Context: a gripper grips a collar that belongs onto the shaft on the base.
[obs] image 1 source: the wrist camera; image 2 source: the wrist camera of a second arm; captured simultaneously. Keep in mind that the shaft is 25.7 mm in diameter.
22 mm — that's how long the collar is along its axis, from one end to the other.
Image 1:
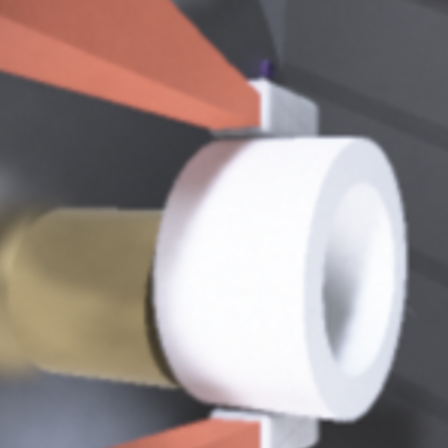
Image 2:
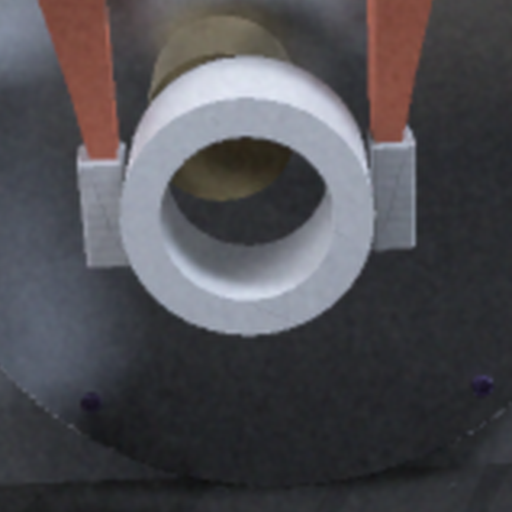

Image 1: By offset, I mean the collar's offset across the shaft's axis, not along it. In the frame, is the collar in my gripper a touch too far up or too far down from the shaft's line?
up

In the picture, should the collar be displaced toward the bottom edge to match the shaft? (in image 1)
Yes

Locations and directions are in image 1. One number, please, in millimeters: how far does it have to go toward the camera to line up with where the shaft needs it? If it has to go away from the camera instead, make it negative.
+7.1 mm

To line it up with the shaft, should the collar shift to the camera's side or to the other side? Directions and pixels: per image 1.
the camera's side
